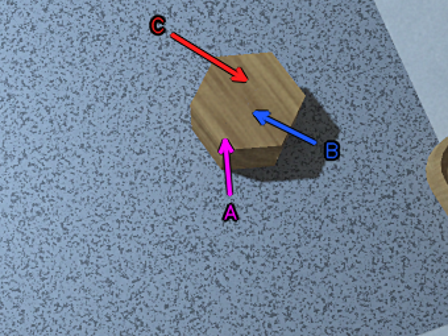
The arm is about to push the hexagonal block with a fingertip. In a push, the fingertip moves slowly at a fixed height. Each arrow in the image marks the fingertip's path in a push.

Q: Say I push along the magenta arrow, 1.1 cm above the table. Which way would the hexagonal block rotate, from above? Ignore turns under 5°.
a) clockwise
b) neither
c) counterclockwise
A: a
